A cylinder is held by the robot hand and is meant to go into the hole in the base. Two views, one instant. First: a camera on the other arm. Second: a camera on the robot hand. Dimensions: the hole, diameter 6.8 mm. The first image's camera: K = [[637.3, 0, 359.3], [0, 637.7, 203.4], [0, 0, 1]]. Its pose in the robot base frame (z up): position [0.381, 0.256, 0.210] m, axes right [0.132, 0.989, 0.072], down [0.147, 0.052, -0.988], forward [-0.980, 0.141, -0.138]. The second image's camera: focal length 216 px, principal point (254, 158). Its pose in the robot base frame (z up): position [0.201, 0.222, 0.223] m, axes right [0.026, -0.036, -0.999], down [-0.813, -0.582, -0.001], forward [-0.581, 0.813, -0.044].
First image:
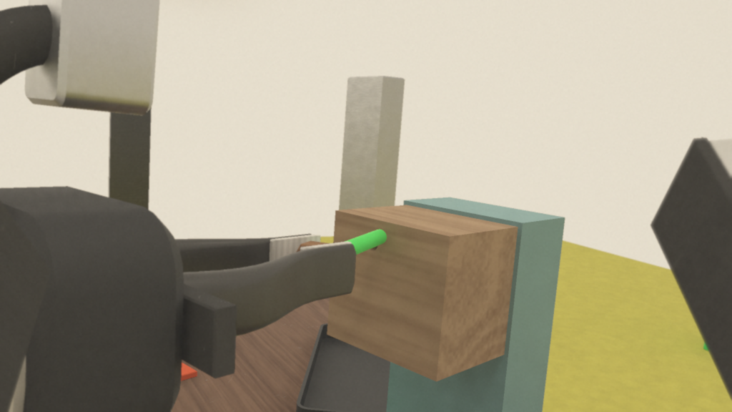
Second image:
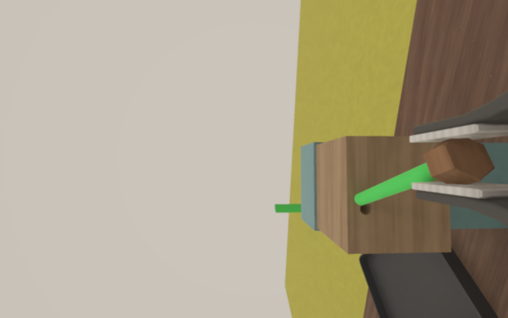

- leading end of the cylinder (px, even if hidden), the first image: (380, 236)
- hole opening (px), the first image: (372, 243)
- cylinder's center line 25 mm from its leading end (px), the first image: (355, 246)
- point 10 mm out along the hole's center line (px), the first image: (356, 245)
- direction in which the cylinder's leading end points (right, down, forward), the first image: [0.42, -0.11, 0.90]
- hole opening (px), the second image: (365, 208)
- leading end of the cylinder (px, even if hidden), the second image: (359, 199)
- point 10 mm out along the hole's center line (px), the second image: (376, 212)
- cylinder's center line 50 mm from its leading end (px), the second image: (433, 170)
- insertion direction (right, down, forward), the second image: [-0.04, 0.03, 1.00]
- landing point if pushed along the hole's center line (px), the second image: (358, 199)
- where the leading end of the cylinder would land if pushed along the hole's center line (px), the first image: (381, 236)

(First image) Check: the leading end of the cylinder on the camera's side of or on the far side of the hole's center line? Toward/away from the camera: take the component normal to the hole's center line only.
camera's side

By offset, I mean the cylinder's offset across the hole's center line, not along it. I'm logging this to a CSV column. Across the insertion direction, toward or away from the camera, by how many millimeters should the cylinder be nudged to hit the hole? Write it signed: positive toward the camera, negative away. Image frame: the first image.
-6.2

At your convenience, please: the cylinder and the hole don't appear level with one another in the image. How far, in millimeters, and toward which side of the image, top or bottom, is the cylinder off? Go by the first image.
Toward the top, 2.4 mm

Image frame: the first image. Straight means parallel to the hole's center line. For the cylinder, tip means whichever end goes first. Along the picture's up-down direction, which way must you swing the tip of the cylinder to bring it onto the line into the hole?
Downward

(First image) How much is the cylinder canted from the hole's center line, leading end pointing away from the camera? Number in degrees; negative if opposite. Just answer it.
19
